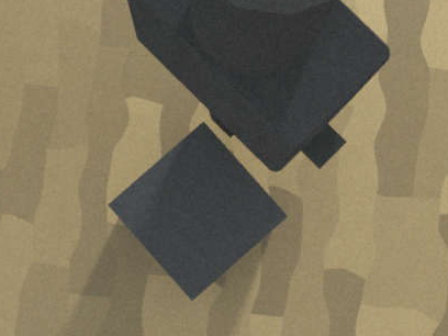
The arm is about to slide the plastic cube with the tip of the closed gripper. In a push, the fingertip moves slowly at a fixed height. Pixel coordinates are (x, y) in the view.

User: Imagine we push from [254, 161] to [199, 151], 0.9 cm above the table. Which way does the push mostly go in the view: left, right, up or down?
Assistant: left

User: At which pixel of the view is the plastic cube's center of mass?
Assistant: [197, 215]

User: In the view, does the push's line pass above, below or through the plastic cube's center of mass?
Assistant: Above it

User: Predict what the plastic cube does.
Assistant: It slides, and turns counterclockwise by about 25° (seen from above).
